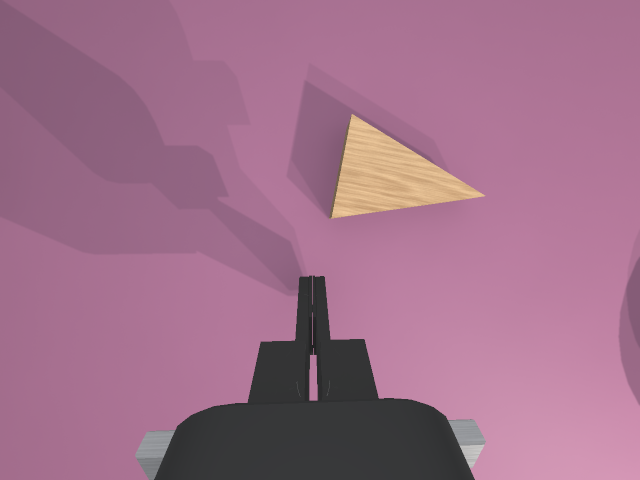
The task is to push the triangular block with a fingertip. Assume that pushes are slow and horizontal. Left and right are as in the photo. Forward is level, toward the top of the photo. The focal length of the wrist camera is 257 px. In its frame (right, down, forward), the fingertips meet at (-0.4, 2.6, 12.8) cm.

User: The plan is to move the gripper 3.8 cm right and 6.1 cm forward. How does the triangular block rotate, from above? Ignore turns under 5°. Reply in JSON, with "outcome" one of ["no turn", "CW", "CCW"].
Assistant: {"outcome": "CW"}
